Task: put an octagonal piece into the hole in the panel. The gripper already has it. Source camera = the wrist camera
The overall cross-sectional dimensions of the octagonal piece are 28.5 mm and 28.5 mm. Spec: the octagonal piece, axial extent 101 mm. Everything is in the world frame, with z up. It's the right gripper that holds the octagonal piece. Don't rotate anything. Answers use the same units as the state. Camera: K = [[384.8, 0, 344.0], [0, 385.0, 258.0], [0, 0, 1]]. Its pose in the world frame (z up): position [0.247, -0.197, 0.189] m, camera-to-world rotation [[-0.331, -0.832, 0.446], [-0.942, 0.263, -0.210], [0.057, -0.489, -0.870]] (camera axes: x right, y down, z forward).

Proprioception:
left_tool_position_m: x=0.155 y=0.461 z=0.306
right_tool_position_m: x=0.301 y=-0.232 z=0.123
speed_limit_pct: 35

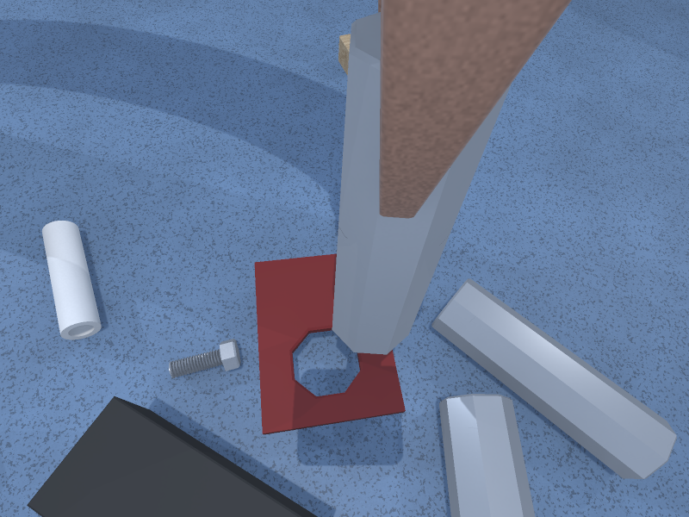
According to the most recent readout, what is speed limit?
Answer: 35%

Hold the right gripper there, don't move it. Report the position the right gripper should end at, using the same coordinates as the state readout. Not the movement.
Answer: x=0.301 y=-0.232 z=0.123

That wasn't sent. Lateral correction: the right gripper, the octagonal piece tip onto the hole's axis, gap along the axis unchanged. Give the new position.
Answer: x=0.299 y=-0.214 z=0.123
